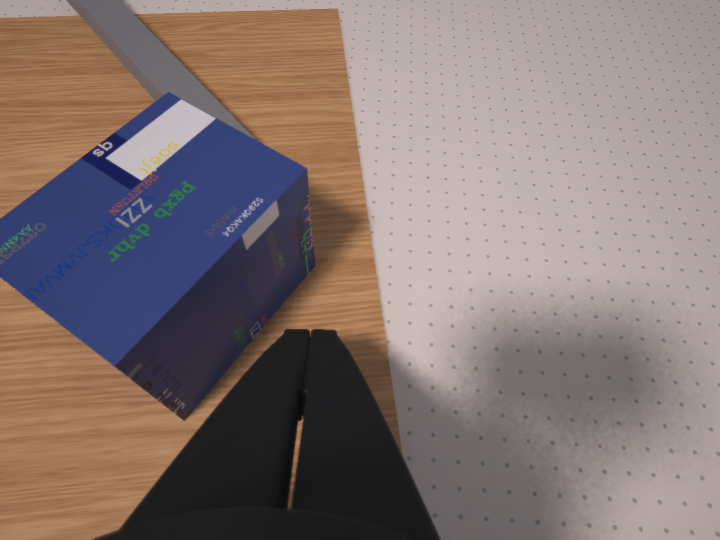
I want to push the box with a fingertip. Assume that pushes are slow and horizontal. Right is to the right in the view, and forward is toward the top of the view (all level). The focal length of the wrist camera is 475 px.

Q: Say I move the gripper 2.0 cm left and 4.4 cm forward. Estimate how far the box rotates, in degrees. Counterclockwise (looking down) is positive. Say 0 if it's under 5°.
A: 17

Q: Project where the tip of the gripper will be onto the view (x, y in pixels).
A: (262, 228)

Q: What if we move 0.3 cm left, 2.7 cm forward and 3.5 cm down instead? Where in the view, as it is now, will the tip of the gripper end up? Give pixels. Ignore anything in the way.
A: (311, 312)

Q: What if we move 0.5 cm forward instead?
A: (311, 326)

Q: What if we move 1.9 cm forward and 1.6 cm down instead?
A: (315, 309)
